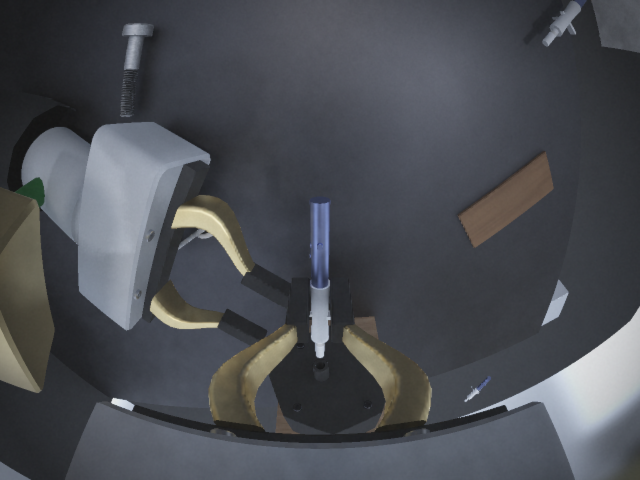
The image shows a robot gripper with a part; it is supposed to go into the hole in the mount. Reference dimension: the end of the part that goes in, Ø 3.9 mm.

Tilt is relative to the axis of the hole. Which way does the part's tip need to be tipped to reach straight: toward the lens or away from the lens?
Away from the lens, by 5°.
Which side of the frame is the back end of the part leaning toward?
Right
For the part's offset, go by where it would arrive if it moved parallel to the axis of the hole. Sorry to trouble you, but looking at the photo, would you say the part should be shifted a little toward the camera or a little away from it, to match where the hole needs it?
toward
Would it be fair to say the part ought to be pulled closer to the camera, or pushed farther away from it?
pulled
